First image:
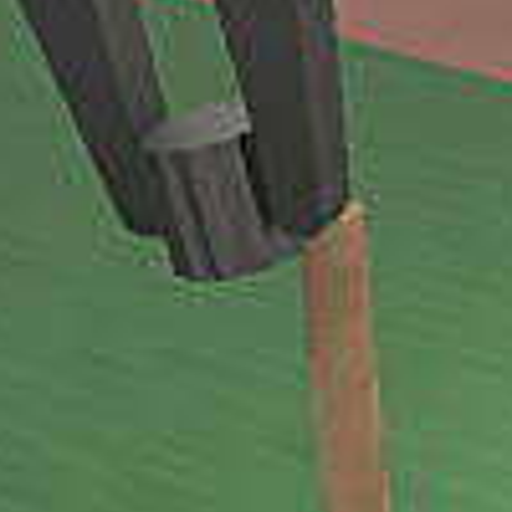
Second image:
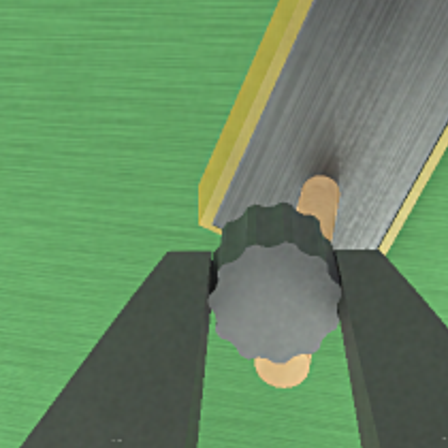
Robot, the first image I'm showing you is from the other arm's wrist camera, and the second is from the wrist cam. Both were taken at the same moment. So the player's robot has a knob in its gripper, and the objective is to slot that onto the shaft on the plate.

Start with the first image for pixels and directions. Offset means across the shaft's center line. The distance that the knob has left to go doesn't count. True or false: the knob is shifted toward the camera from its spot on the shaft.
True
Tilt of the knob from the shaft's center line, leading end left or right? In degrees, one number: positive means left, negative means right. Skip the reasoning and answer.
-9.2
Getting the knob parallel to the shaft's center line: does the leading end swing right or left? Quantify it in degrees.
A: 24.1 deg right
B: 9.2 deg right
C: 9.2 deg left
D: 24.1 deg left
C
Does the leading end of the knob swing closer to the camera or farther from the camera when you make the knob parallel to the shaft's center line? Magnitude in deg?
1.5 deg farther
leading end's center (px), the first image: x=245, y=251
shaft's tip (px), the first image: x=328, y=210
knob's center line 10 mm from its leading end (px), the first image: x=221, y=169
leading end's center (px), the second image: x=273, y=258
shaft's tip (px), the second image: x=281, y=364
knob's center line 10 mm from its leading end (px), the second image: x=274, y=287
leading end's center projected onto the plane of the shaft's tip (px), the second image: x=274, y=254
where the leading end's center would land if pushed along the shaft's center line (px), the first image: x=246, y=264
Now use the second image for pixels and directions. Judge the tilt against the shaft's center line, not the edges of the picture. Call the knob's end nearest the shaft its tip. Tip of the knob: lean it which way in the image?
Right
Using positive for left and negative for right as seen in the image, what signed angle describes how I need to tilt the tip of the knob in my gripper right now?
-7.1°
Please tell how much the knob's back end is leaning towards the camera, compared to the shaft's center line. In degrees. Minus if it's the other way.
6.0
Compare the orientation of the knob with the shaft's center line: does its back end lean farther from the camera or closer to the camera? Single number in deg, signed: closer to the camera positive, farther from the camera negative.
6.0
